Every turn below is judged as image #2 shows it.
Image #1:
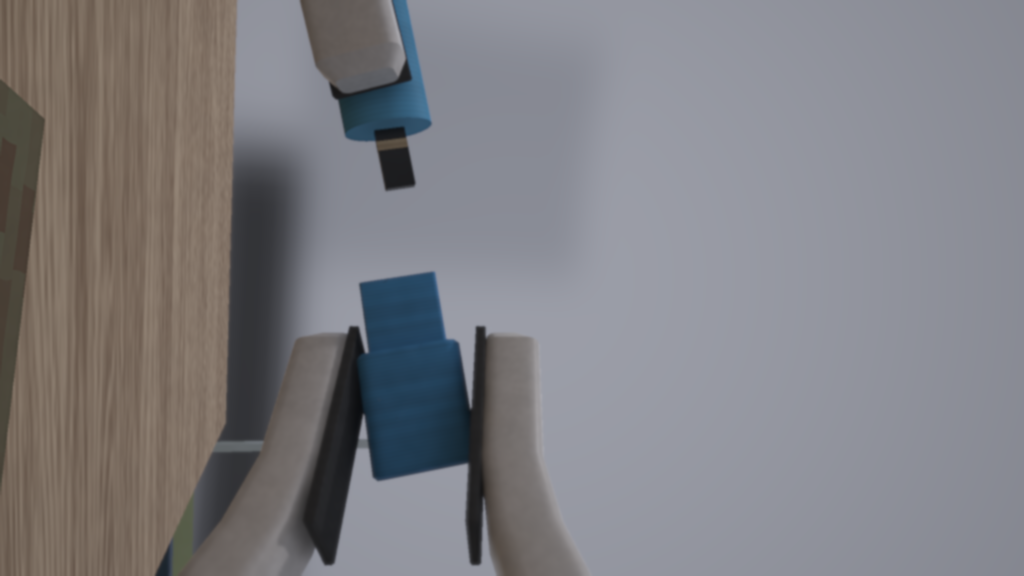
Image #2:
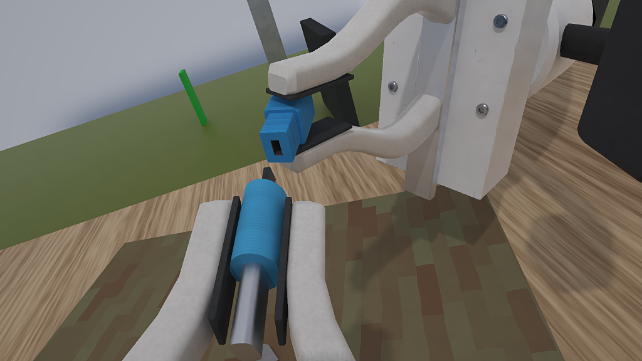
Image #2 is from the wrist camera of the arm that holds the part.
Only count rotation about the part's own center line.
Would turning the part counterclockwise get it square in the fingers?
No
